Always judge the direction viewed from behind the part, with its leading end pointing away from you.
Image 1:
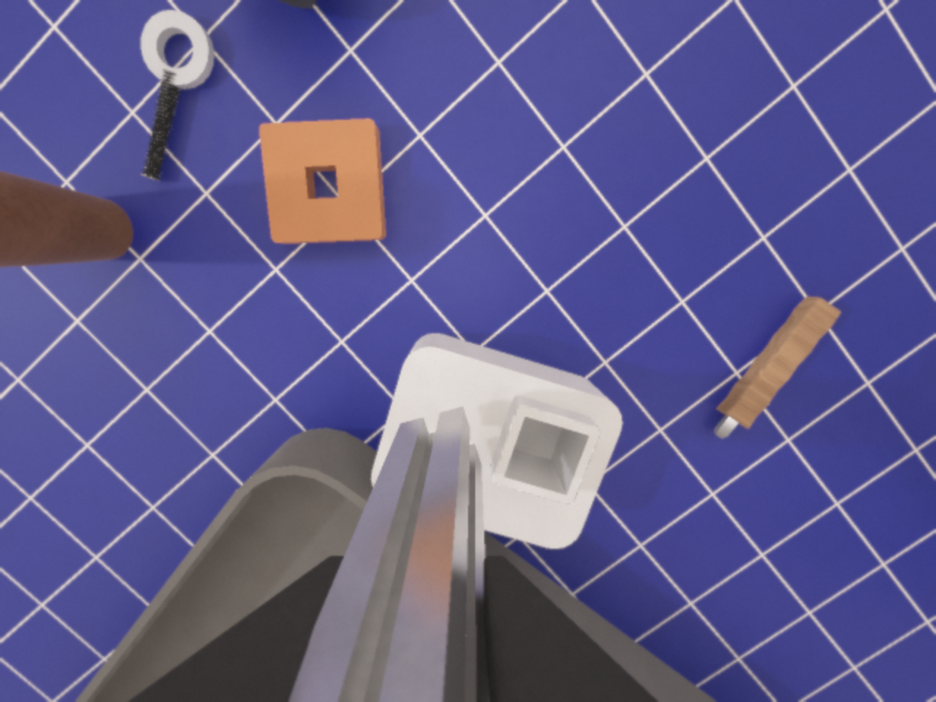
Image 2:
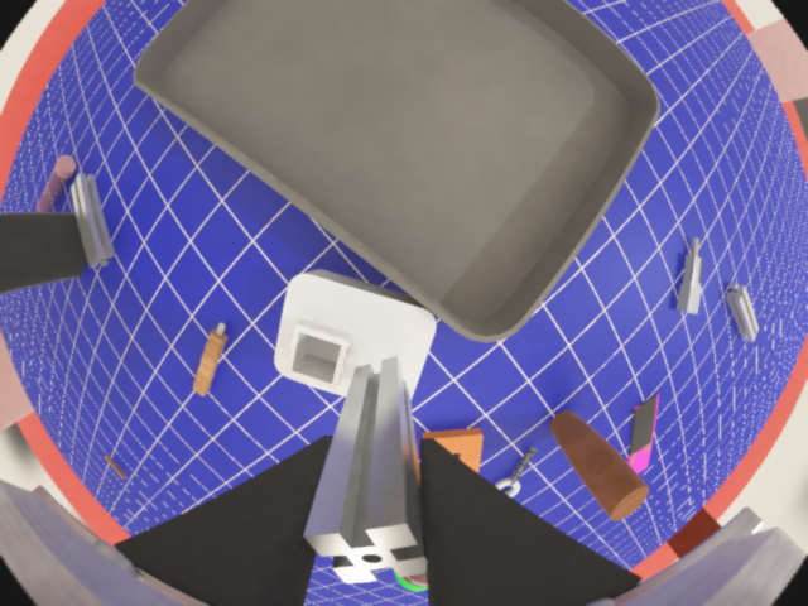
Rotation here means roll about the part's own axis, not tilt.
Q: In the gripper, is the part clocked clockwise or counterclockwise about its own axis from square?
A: counterclockwise

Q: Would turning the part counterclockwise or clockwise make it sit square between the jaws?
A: clockwise
